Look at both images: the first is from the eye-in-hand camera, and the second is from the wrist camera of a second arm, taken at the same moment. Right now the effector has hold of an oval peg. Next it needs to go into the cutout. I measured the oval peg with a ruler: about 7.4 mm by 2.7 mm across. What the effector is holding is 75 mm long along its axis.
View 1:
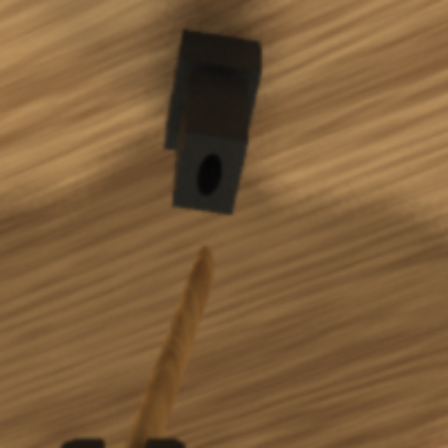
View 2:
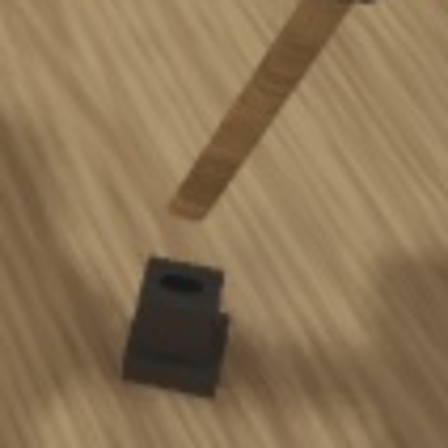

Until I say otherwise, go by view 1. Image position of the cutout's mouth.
[209, 175]
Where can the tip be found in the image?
[204, 269]
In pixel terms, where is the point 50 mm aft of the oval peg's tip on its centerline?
[147, 431]
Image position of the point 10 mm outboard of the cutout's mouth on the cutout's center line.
[208, 214]
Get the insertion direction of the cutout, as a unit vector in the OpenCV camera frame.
[0.01, -0.53, 0.85]
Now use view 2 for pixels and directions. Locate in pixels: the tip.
[184, 214]
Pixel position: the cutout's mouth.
[181, 284]
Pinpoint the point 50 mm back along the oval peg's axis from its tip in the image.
[318, 15]
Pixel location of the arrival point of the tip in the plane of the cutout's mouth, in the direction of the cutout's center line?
[179, 283]
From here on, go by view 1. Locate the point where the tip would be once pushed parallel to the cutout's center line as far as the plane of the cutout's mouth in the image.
[208, 177]
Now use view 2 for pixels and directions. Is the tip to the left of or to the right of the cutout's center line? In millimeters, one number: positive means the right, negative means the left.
0
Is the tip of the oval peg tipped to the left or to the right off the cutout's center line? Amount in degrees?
Left, 20°
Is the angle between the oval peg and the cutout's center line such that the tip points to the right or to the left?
Left
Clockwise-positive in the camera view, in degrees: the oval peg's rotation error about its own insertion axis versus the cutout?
-10°
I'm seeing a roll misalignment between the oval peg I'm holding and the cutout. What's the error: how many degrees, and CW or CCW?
10° CCW
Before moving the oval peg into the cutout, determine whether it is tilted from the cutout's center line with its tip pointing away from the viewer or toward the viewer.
Toward
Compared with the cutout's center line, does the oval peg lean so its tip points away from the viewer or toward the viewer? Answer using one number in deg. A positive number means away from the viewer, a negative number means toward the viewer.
-6
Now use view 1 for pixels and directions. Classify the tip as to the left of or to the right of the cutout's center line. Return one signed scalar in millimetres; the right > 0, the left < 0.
0
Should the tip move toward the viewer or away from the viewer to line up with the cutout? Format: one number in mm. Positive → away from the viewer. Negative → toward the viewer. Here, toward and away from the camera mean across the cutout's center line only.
0
